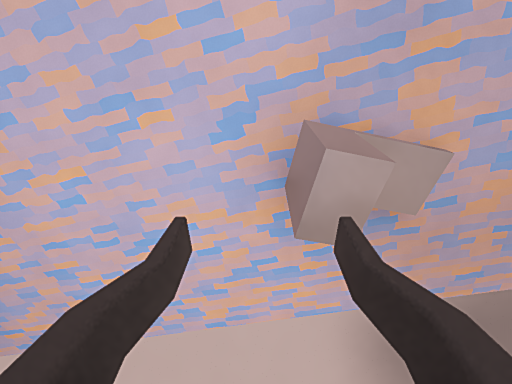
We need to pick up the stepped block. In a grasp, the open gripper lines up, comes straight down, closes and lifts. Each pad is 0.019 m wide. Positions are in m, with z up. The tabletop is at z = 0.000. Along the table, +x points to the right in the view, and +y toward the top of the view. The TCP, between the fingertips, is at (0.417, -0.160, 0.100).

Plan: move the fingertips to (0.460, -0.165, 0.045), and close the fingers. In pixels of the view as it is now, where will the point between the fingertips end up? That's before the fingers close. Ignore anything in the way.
(330, 186)

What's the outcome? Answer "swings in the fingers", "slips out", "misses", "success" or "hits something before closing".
success

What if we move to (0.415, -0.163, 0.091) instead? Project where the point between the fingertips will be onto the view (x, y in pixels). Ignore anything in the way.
(259, 228)

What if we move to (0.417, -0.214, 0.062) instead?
(261, 262)

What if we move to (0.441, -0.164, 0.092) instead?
(316, 232)

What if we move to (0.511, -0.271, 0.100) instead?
(409, 376)
